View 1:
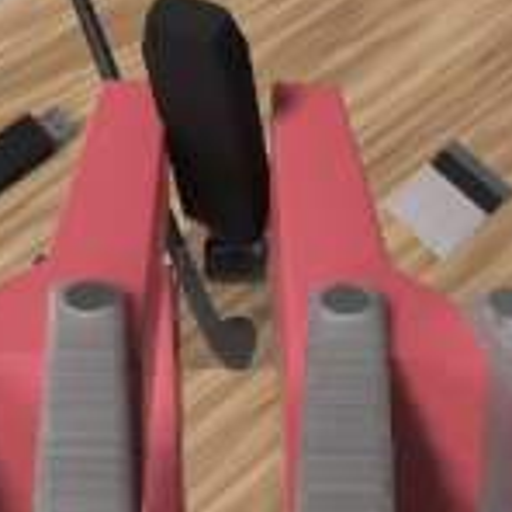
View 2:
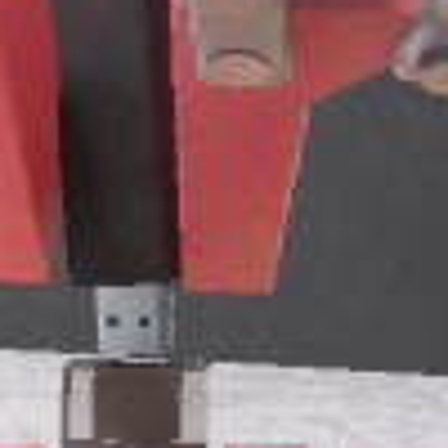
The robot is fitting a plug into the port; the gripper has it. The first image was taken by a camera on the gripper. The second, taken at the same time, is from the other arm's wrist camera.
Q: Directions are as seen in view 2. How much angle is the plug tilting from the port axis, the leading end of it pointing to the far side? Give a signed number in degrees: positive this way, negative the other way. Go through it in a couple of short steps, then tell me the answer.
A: If it were straight, the plug would be seen about 83° from end-on
It's seen about 84° from end-on
Its tail end leans 84 - 83 = 1° to the far side, so its leading end points to the near side
Answer: -1

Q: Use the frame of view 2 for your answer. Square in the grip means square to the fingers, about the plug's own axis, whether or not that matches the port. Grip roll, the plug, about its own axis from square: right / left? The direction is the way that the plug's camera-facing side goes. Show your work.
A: Across its leading end, its midline runs from (102, 355) to (174, 353)
Square in the fingers, that would run from (96, 357) to (180, 351)
So it's rolled about 27° left
Answer: left

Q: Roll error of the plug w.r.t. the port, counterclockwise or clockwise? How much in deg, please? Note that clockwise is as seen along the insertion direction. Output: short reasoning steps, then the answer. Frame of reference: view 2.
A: Across its leading end, its midline runs from (102, 355) to (174, 353)
Matched to the port, that would run from (96, 357) to (180, 351)
So it's rolled about 27° clockwise
Answer: 27 deg clockwise

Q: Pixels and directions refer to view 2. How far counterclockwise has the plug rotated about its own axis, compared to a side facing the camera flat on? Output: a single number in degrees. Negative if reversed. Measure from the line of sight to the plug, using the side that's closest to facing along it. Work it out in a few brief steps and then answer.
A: Across its leading end, its midline runs from (102, 355) to (174, 353)
Square to the camera, that would run from (96, 358) to (180, 350)
So it's rolled about 32° clockwise
Answer: -32

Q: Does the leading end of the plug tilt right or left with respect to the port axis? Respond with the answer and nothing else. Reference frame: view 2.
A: right

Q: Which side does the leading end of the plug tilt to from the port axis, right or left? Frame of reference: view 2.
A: right
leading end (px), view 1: (236, 241)
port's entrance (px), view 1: (236, 246)
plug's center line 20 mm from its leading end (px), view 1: (217, 154)
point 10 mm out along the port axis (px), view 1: (235, 204)
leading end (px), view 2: (138, 354)
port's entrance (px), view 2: (137, 365)
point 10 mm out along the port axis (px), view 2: (140, 261)
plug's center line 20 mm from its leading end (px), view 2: (120, 149)
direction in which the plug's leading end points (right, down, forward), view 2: [0.09, 0.99, -0.08]
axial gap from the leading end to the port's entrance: 1.0 mm
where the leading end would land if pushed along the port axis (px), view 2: (137, 365)
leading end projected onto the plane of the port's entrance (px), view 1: (236, 245)
